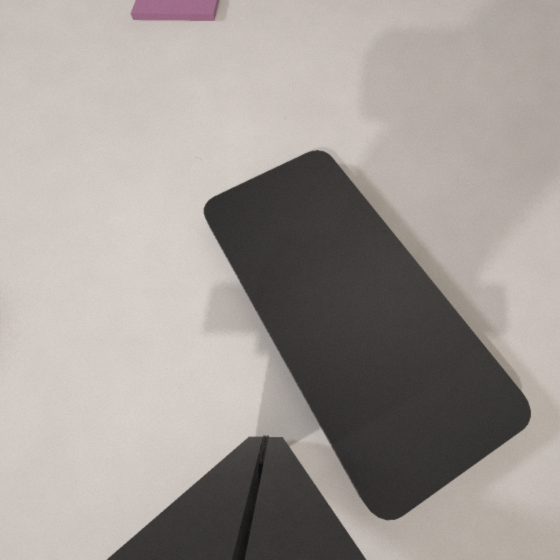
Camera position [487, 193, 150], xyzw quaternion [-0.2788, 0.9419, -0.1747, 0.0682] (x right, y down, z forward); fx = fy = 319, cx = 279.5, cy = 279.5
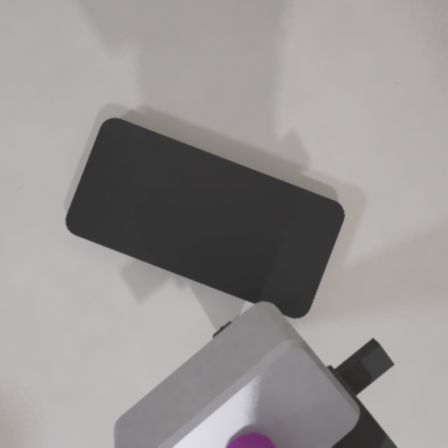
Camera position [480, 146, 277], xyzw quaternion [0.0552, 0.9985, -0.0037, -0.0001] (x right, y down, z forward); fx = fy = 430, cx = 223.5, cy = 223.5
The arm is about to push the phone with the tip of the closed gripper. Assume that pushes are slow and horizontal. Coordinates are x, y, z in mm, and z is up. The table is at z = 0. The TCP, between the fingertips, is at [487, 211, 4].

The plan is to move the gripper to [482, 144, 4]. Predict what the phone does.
It slides, and turns counterclockwise by about 15° (seen from above).

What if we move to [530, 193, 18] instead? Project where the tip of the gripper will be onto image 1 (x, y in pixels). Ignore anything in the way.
[204, 344]
